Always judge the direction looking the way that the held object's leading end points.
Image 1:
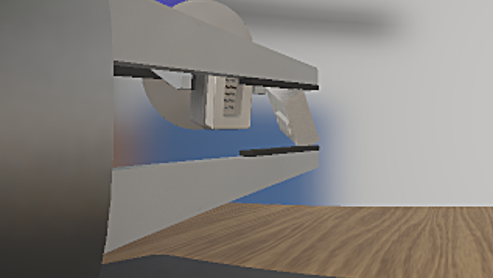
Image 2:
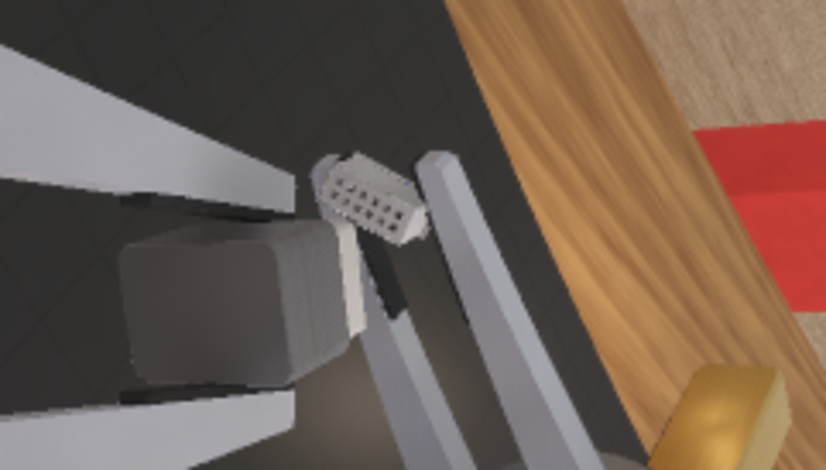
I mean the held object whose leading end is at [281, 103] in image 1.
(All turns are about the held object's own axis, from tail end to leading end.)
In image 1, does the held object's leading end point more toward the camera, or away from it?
away

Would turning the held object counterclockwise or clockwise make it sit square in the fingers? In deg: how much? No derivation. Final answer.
clockwise, 31°
